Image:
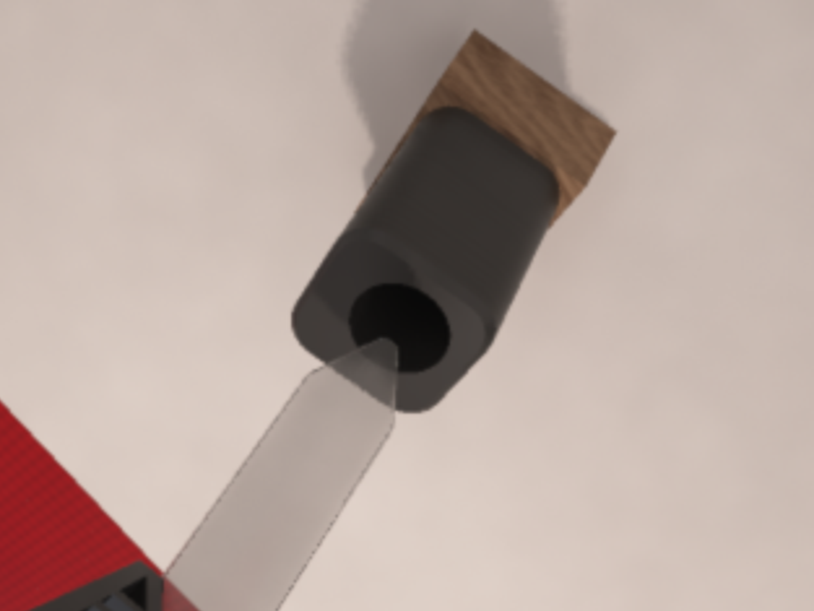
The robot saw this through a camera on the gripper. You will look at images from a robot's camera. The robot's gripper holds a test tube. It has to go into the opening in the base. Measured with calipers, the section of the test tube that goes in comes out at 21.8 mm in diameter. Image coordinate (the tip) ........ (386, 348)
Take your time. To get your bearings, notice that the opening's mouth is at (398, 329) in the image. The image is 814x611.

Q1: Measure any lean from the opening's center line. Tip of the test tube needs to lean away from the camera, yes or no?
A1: Yes

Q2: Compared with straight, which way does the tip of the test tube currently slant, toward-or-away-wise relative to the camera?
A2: Toward the camera

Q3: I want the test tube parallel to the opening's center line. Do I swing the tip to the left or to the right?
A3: Left

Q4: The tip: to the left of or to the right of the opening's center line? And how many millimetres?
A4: Left, 0.3 mm

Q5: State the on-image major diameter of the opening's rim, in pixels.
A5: 105 px

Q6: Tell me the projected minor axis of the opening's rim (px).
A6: 86 px

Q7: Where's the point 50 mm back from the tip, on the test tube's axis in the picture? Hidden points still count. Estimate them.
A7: (276, 511)

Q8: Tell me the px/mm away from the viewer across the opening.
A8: 3.7

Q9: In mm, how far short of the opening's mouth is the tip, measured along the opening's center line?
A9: 7.4 mm

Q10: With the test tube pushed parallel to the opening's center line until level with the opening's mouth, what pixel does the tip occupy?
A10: (397, 328)

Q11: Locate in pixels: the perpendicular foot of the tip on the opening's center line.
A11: (387, 349)

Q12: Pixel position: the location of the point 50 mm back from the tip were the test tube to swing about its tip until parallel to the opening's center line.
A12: (298, 500)

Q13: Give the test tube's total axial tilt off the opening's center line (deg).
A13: 8°
